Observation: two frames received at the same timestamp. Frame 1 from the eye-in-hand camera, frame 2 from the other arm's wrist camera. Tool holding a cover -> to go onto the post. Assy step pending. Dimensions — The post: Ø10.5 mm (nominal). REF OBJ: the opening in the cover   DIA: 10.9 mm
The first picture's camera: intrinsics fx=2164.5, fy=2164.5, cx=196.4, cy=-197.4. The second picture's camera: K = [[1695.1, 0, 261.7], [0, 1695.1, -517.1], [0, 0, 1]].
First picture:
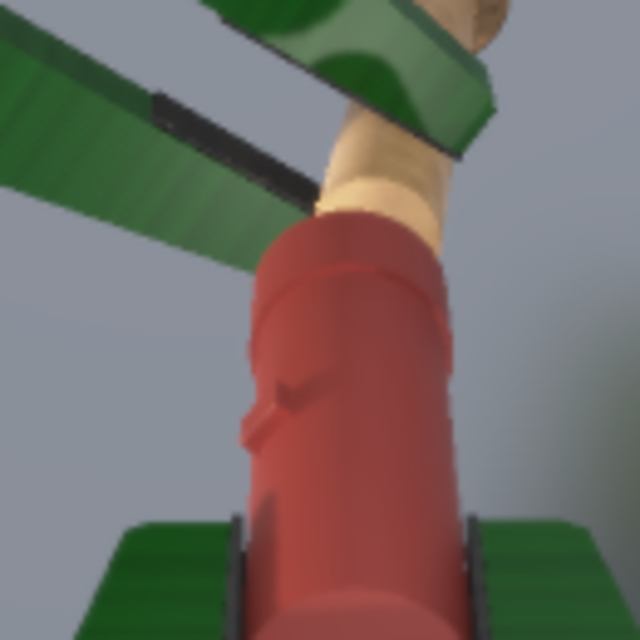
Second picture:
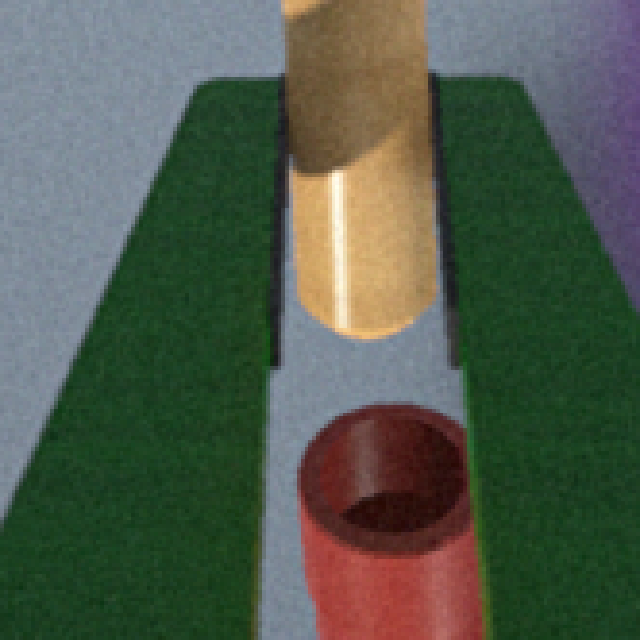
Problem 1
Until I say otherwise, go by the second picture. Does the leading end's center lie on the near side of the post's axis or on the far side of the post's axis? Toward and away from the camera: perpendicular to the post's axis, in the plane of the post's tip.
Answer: near side
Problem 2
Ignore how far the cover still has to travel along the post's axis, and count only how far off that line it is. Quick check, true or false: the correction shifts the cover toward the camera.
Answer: False
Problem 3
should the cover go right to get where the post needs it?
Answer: no
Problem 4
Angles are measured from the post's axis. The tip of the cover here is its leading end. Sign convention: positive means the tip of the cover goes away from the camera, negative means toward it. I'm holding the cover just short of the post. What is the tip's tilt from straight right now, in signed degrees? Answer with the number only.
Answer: -7
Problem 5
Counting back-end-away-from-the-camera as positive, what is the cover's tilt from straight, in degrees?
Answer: 7 degrees
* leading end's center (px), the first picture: [349, 295]
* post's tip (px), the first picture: [373, 249]
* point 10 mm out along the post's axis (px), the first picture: [360, 308]
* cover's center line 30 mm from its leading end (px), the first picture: [355, 545]
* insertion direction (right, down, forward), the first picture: [0.17, -0.24, 0.95]
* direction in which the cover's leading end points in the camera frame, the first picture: [0.06, -0.30, 0.95]
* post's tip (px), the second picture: [367, 312]
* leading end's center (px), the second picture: [392, 473]
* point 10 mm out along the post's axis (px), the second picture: [373, 434]
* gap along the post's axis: 12.0 mm
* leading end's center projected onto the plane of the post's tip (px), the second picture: [386, 325]
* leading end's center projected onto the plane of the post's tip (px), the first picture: [365, 226]
